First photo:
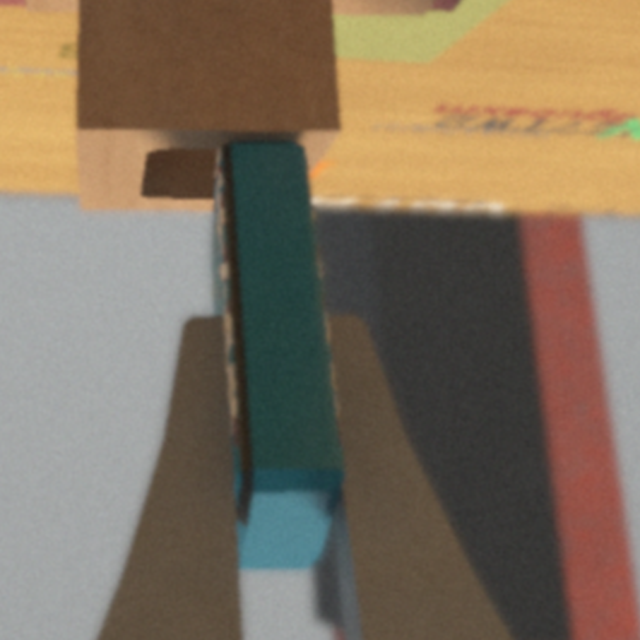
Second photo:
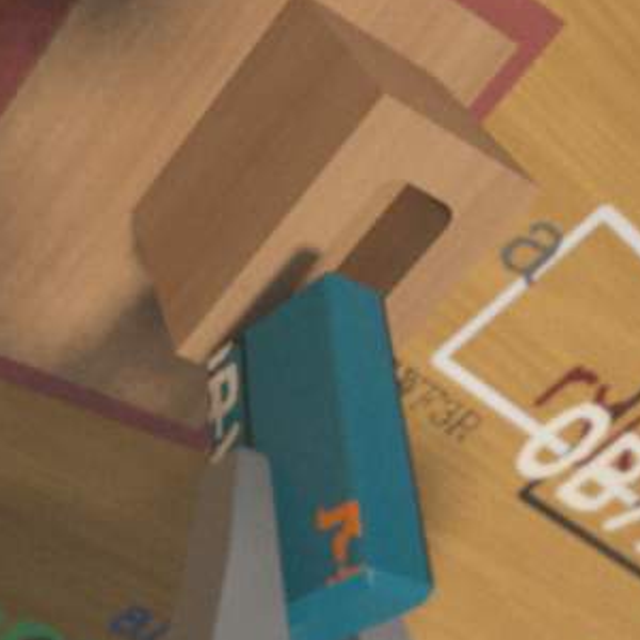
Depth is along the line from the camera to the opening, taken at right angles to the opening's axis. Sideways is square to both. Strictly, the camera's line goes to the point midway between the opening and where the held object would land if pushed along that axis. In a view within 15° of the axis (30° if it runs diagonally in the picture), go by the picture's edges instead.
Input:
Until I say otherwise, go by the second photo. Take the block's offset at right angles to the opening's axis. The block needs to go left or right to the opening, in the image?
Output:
Right

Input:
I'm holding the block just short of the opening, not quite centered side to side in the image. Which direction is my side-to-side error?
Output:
Leftward.

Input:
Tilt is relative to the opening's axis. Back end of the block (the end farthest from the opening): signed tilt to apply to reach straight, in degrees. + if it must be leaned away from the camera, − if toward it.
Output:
-10.3°

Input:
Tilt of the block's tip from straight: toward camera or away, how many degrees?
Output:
Toward, 10.3°

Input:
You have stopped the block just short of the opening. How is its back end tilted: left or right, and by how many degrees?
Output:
Left, 17.2°

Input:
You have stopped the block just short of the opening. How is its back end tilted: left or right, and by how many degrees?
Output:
Left, 17.2°

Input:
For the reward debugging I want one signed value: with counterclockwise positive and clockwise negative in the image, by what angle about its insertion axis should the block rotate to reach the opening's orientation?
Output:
-2.2°
